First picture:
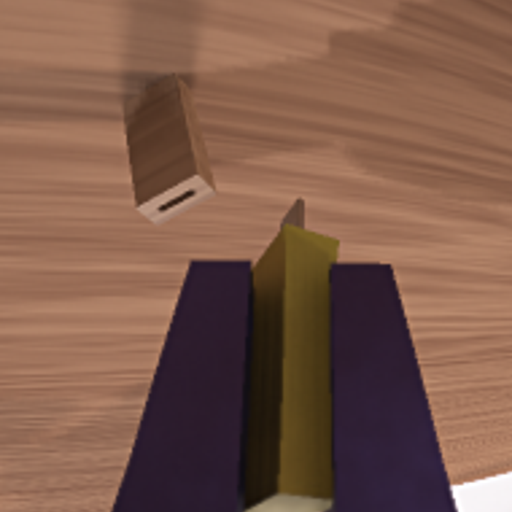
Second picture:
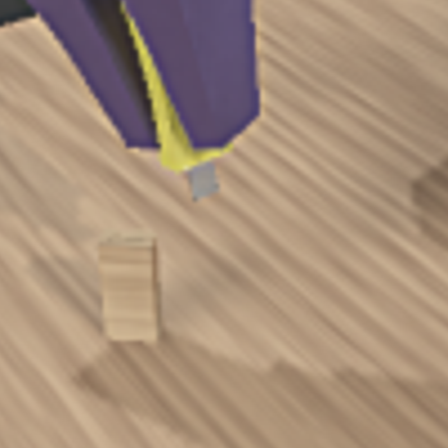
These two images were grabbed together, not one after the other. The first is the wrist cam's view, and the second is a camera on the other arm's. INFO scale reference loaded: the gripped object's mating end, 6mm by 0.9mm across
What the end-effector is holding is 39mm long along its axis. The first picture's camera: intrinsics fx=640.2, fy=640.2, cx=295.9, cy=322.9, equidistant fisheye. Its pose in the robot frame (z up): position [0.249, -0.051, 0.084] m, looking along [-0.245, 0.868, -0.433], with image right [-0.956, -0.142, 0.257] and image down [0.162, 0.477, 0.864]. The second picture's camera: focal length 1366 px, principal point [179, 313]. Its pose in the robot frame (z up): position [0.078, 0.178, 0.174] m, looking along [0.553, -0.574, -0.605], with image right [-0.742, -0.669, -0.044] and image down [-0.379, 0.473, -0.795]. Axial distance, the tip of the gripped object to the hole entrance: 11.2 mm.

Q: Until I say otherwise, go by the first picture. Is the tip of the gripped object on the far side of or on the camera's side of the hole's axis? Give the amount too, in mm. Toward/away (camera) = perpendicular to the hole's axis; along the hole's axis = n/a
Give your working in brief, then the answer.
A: The first picture: tip at [292, 210], hole at [176, 200]
The second picture: tip at [206, 195], hole at [127, 238]
Let g be the gap along the axis, d the offset away from the first picture's camera, and s the offset to the right in the first picture
s ≈ 15.3 mm
In the first picture it looks 4.3 mm out along the axis: 0.78 g + 0.62 d - 0.06 s = 4.3
In the second picture it looks 7.0 mm out along the axis: 0.83 g - 0.46 d - 0.31 s = 7.0
Solving: g = 11.1 mm, d = -5.5 mm
So: camera's side, 5.5 mm
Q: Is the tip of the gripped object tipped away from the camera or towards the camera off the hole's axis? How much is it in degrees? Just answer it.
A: away, 5°
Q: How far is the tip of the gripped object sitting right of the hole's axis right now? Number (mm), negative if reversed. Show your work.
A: Tip at [292, 210], hole at [176, 200]
Gap along the axis ≈ 11.2 mm
Pushed straight in, it lands at [272, 150]
Its miss has a component of 105.3 px right
Scale that way ≈ 6.9 px/mm
Offset = 105.3 / 6.9 = 15.3 mm
So: 15.3
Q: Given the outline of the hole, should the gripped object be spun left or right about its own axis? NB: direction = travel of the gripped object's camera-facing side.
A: right
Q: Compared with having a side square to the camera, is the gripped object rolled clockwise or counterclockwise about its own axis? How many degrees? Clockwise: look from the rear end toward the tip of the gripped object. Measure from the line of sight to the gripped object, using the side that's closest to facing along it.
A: clockwise, 24°
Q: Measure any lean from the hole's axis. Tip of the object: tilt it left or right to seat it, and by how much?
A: Left by 15°
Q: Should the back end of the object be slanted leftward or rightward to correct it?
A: It should be slanted rightward.
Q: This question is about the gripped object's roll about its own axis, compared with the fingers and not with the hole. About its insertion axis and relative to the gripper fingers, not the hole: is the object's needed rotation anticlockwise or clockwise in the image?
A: anticlockwise
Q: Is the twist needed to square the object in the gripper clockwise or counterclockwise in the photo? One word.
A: counterclockwise
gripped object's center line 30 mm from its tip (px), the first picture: [287, 426]
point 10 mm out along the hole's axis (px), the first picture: [187, 255]
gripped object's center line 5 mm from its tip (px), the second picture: [200, 171]
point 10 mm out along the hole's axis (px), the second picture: [123, 195]
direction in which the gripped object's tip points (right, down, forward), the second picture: [0.23, 0.88, 0.42]
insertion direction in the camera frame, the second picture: [0.04, 0.80, 0.60]
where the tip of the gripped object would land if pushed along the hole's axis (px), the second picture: [208, 243]
